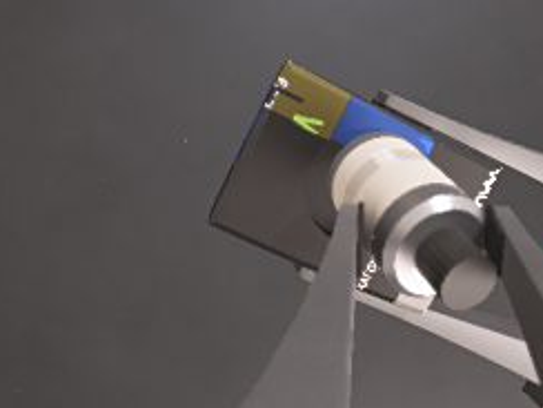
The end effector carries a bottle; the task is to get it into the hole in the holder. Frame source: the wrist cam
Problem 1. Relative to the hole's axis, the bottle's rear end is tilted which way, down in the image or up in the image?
Down

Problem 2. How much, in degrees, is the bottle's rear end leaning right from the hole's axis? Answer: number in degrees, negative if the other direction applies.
11

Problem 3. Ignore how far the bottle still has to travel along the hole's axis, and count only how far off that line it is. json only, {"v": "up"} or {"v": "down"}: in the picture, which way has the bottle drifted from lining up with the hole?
{"v": "up"}

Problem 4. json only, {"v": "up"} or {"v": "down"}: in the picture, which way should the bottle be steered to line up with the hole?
{"v": "down"}

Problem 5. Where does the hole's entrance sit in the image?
[366, 188]

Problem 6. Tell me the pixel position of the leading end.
[371, 173]

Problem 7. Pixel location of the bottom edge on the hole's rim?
[366, 247]

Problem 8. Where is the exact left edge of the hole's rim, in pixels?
[304, 191]

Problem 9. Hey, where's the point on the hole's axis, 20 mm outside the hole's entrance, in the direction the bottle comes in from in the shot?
[379, 207]

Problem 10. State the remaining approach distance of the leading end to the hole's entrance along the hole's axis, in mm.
13.4 mm

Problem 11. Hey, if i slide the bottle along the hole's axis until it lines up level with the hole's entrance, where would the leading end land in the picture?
[362, 163]

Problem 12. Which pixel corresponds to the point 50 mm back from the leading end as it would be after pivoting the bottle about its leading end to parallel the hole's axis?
[418, 228]

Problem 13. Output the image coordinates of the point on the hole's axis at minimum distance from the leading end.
[374, 200]

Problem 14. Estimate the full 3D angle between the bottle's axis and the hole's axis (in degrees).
18°
